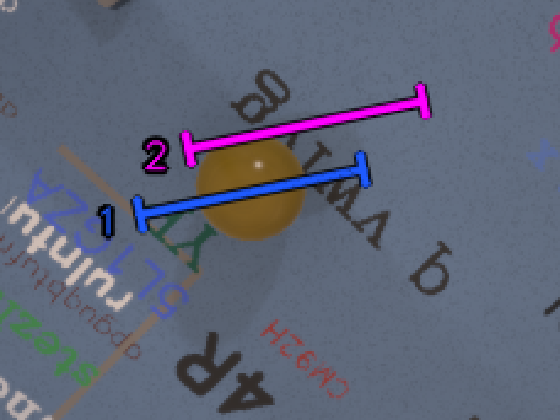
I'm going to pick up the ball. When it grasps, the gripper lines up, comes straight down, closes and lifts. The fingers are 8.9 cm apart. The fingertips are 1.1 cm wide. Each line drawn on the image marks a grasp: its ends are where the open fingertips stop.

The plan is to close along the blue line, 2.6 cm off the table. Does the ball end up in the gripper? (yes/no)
yes
